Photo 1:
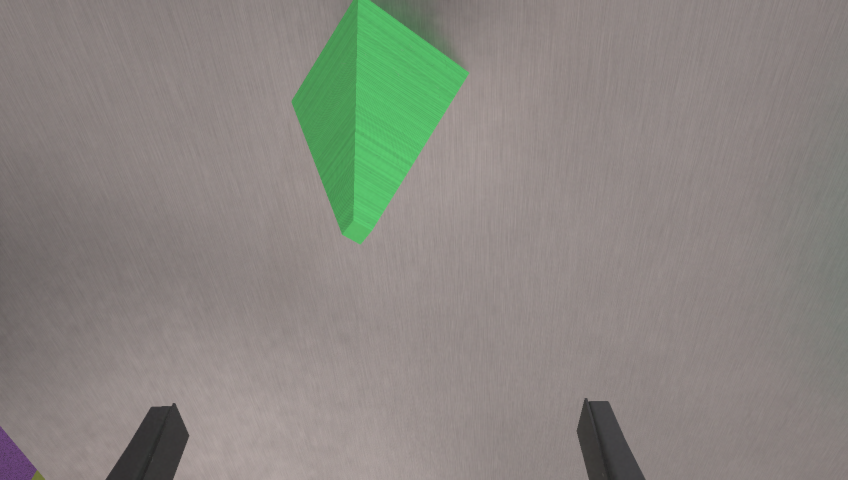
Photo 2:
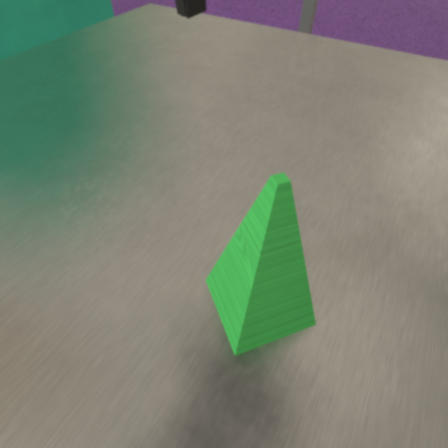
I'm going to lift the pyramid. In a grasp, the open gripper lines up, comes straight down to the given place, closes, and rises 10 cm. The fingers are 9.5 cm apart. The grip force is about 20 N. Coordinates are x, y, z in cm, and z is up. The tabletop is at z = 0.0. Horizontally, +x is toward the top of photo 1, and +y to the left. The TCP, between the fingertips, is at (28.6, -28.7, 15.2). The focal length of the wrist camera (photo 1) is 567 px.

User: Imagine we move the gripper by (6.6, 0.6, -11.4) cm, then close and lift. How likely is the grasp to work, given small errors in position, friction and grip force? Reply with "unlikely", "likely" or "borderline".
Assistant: unlikely
